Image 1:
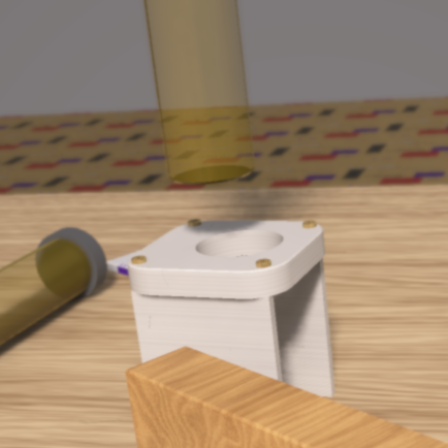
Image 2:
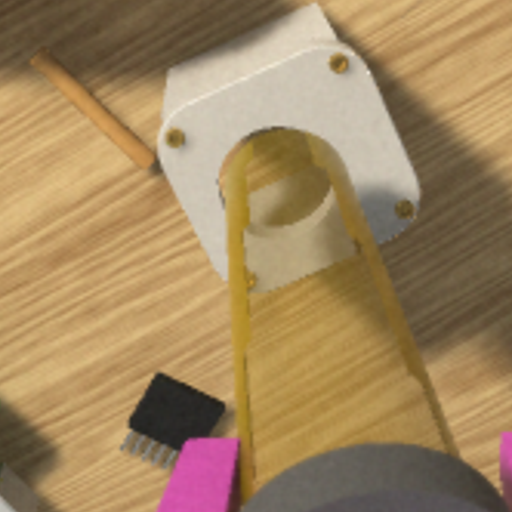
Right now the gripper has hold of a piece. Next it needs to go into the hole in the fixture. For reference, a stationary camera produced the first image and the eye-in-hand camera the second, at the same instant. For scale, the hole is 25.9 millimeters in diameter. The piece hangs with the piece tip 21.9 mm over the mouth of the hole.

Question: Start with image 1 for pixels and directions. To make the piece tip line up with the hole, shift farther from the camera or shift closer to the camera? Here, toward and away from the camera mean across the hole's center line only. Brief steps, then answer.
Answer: Image 1: tip at (212, 174), hole at (239, 243)
Image 2: tip at (287, 187), hole at (277, 183)
Let g be the gap along the axis, d the offset away from image 1's camera, and s the offset to the right in image 1
s ≈ -5.4 mm
In image 1 it looks 20.0 mm out along the axis: 0.96 g + 0.28 d = 20.0
In image 2 it looks 1.7 mm across the axis (right is positive): 0.65 d - 0.76 s = 1.7
Solving: g = 21.9 mm, d = -3.7 mm
=> Farther
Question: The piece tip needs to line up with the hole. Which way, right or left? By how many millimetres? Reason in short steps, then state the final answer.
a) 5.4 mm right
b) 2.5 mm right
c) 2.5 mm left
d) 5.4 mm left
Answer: Tip at (212, 174), hole at (239, 243)
Gap along the axis ≈ 21.9 mm
Pushed straight in, it lands at (221, 248)
Its miss has a component of 18.6 px left
Scale that way ≈ 3.45 px/mm
Offset = 18.6 / 3.45 = 5.4 mm
=> a
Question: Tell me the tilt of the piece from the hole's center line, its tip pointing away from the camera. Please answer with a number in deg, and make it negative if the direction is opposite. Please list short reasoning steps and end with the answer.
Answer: Tip at (212, 174)
30 mm back along its center line: (198, 67)
If it were straight, that would be at (198, 67)
The difference has a component of 0.0 px farther from the camera
At about 0.49 px/mm, that's 0.0 / 0.49 = 0.0 mm
Its tail end leans asin(0.0 / 30) = 0° that way
=> 0
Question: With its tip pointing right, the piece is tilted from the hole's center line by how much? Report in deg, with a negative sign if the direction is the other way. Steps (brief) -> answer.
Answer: Tip at (212, 174)
30 mm back along its center line: (198, 67)
If it were straight, that would be at (198, 67)
The difference has a component of 0.0 px left
At about 3.68 px/mm, that's 0.0 / 3.68 = 0.0 mm
Its tail end leans asin(0.0 / 30) = 0° that way
=> 0
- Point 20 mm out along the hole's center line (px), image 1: (231, 176)
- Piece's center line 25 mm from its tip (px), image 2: (296, 233)
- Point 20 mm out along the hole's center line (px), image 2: (283, 215)
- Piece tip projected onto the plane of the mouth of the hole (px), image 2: (280, 155)
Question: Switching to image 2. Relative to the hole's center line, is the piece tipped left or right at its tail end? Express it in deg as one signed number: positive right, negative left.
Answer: 0
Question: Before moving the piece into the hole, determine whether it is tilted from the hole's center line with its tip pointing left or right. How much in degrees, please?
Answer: 0 degrees
